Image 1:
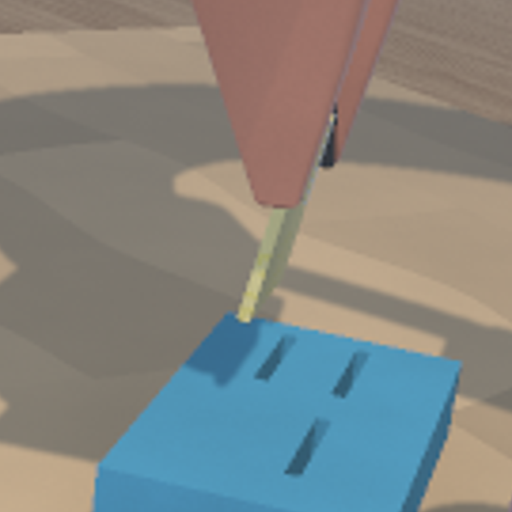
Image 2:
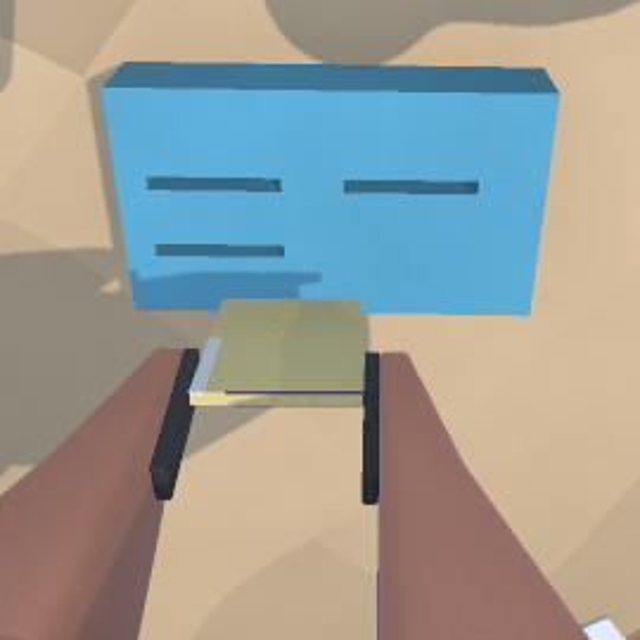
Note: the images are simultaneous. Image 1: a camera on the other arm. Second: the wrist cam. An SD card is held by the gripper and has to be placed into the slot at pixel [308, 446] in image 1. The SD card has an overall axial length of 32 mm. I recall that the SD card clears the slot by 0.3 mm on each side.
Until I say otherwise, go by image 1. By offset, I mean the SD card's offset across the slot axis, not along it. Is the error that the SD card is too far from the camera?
Yes

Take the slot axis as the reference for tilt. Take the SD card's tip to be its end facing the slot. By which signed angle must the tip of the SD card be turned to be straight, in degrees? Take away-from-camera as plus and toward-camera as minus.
-3°

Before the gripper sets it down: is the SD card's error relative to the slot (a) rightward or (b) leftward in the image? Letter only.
b

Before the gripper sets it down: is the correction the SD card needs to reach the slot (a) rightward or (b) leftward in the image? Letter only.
a

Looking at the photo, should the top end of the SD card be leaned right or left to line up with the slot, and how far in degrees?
Left, 10°
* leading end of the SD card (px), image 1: [259, 299]
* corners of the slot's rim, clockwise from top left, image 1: [316, 417], [332, 421], [300, 477], [283, 473]
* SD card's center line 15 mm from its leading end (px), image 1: [285, 220]
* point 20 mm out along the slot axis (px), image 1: [327, 331]
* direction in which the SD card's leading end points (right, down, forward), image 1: [-0.26, 0.83, 0.49]
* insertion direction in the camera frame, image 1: [-0.10, 0.89, 0.44]
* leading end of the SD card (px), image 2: [292, 304]
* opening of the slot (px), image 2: [411, 187]
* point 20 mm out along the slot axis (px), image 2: [416, 241]
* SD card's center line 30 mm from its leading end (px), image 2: [277, 392]
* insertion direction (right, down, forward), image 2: [0.01, -0.48, 0.87]
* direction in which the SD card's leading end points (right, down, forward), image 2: [-0.01, -0.33, 0.94]
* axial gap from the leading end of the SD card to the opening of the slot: 15.5 mm
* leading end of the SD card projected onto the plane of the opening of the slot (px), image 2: [299, 258]
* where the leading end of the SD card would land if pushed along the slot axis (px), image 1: [248, 383]

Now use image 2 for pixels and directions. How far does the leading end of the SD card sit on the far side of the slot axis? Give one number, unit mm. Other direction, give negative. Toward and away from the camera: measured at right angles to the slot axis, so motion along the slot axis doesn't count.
16.0

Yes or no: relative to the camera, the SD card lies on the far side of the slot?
Yes
